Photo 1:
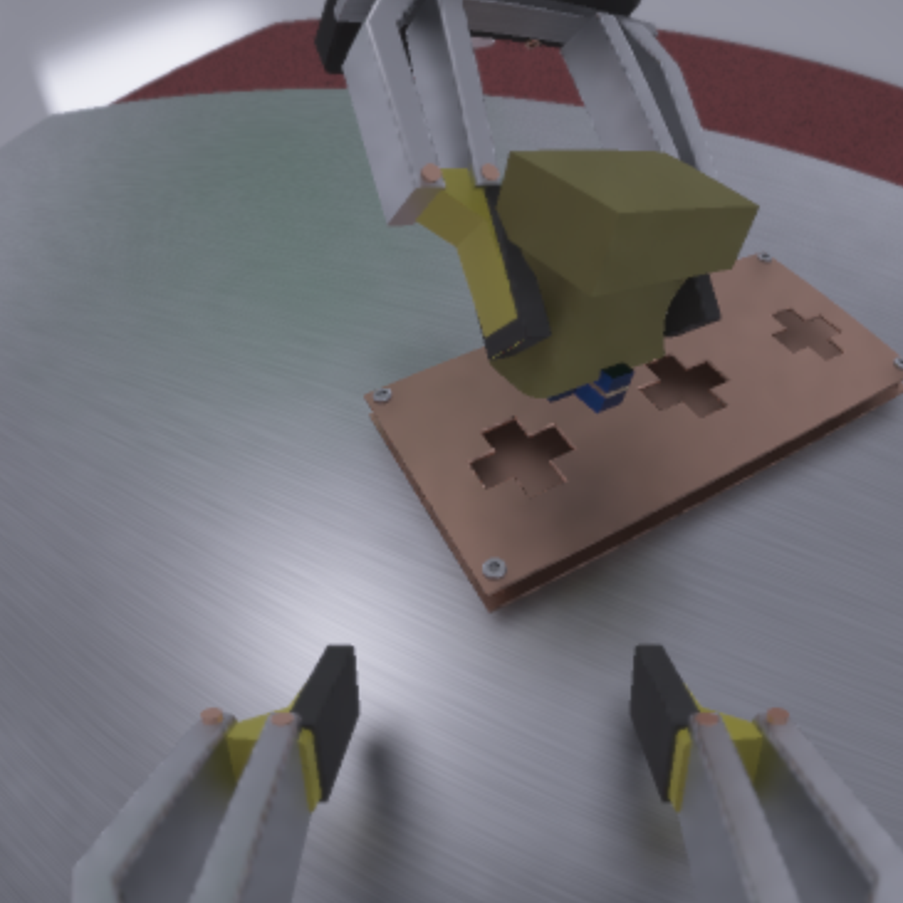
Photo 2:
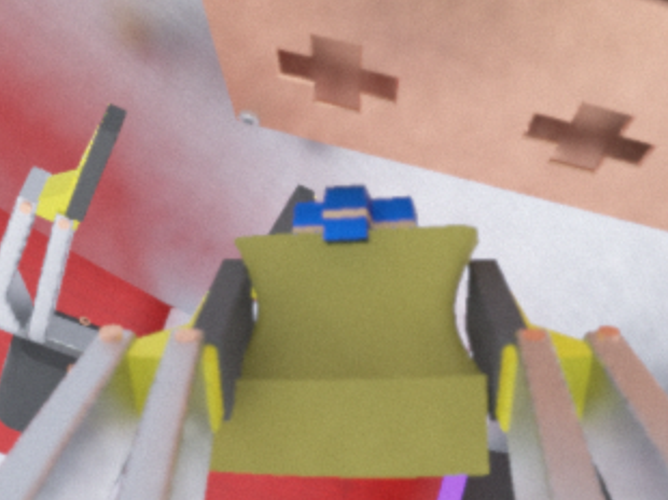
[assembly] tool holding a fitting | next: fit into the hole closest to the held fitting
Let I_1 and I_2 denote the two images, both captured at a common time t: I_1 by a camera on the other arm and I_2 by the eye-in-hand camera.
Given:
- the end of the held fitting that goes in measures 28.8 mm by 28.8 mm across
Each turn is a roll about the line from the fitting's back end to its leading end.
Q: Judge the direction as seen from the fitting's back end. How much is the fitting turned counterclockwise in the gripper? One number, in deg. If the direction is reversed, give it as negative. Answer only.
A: 10

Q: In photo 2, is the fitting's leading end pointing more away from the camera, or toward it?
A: away

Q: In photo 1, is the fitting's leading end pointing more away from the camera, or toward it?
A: away

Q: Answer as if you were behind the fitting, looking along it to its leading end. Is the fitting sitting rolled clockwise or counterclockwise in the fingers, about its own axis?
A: counterclockwise

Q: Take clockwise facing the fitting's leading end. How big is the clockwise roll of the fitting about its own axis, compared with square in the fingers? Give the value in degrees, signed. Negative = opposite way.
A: 10
